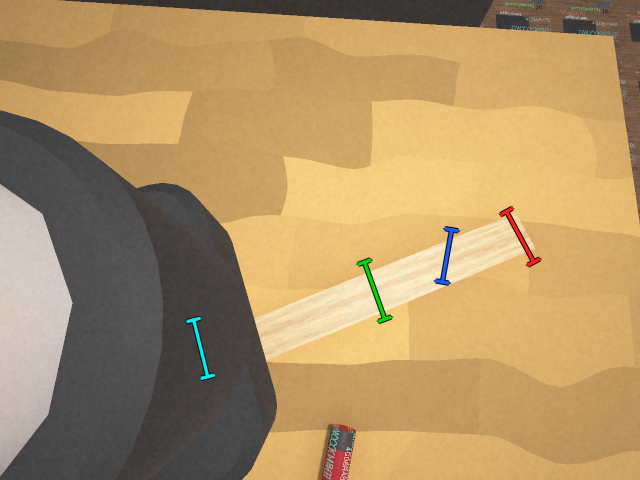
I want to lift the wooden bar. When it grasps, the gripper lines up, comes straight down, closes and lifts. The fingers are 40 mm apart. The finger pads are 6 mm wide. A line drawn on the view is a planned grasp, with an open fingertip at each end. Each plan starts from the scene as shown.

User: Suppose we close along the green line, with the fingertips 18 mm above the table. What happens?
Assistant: The fingers miss it, and close on air.

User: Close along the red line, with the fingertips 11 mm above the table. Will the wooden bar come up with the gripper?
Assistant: Yes
